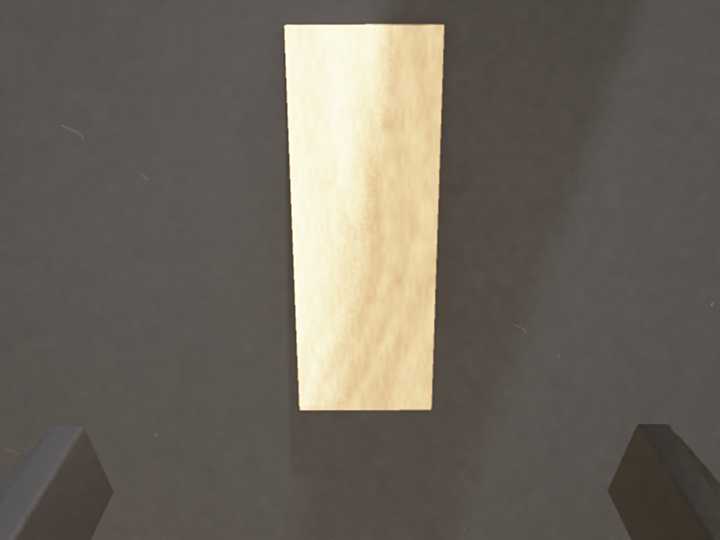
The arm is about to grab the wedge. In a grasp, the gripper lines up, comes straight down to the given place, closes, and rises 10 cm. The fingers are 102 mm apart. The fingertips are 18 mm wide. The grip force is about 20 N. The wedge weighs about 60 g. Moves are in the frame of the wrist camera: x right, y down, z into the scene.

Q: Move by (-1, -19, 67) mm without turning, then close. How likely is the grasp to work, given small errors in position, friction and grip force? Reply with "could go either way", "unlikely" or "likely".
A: likely
